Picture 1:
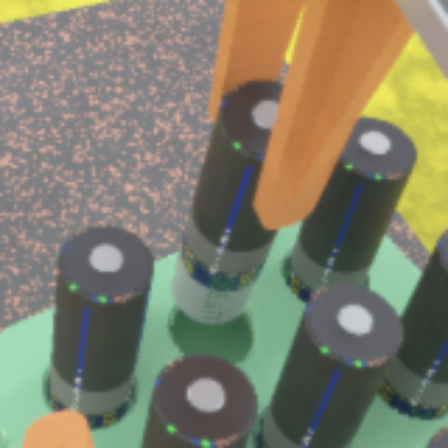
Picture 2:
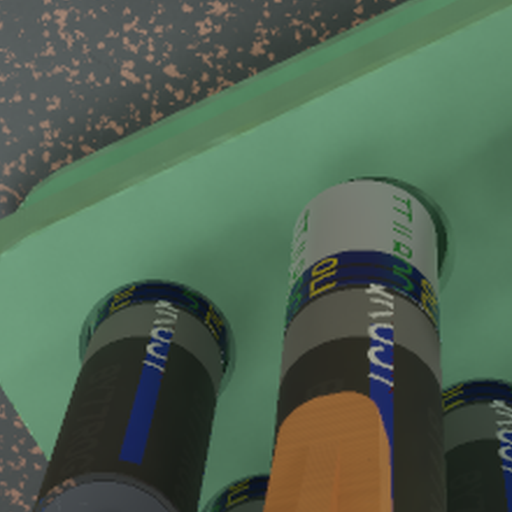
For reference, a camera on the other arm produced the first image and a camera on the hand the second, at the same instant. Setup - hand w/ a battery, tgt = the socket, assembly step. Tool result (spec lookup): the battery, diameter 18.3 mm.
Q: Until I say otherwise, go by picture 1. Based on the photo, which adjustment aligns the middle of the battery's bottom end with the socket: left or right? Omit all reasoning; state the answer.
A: right
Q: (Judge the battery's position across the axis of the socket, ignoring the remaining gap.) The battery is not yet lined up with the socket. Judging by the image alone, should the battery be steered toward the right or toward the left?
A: Toward the right
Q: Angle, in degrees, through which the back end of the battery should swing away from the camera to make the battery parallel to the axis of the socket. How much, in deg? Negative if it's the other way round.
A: 8.1
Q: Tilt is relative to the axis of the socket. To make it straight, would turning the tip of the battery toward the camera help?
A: Yes
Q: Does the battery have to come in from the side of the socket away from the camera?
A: Yes
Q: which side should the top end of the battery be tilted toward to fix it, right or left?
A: left
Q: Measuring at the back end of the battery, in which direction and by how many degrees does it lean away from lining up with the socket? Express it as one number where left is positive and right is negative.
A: -2.5°
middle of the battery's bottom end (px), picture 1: (210, 288)
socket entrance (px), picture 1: (213, 328)
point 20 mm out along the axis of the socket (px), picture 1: (227, 276)
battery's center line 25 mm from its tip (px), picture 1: (229, 232)
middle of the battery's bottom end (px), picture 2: (364, 240)
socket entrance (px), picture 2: (375, 251)
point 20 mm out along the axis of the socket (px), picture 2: (374, 321)
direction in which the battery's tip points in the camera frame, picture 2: [0.02, -0.44, 0.90]
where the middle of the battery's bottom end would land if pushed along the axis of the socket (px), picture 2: (365, 214)
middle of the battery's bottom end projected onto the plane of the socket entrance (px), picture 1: (204, 309)
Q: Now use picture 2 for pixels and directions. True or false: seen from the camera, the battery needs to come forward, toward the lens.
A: False
